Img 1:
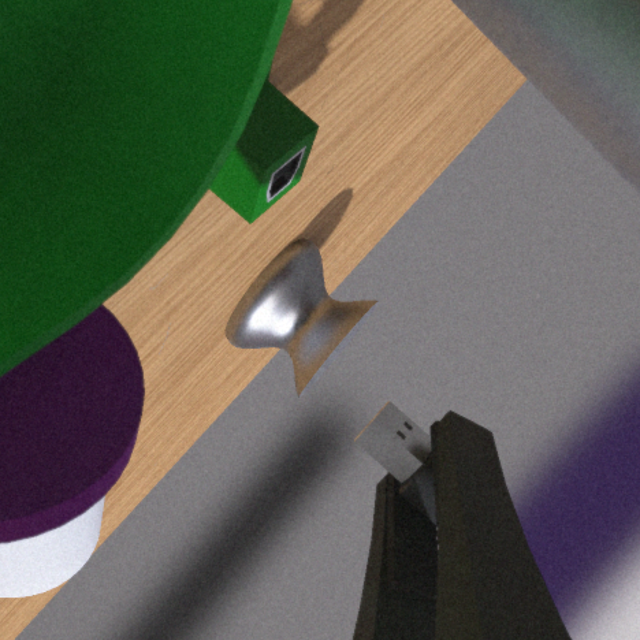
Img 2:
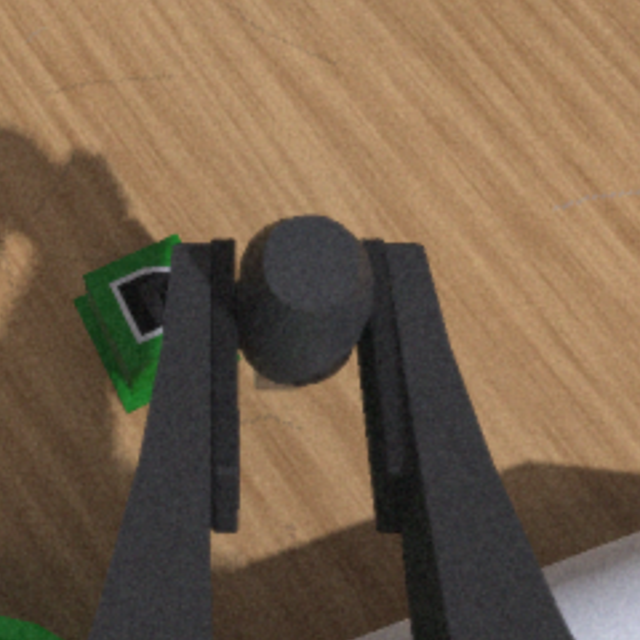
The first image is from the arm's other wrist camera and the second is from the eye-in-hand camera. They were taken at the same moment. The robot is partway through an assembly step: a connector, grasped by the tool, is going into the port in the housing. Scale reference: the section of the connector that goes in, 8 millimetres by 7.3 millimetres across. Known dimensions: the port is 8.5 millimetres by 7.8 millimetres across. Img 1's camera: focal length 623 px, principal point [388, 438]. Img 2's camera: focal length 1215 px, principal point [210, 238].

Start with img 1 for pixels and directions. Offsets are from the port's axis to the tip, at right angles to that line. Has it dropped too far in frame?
Yes
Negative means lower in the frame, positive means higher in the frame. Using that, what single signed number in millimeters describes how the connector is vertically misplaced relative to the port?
-24 mm
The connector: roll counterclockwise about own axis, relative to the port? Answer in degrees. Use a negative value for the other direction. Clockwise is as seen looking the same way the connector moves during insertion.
-26
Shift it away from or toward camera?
Away
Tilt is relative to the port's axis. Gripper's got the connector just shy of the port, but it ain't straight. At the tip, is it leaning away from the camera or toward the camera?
Away
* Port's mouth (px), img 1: [284, 176]
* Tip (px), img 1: [369, 421]
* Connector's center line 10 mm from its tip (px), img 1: [411, 458]
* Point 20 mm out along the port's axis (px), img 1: [366, 247]
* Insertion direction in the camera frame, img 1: [-0.76, -0.64, -0.10]
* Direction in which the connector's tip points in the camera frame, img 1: [-0.75, -0.66, -0.04]
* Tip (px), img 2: [288, 353]
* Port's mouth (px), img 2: [153, 300]
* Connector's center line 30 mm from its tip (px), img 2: [310, 267]
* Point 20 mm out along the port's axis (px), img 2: [148, 247]
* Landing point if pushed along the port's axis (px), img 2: [266, 442]
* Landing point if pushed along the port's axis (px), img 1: [189, 271]
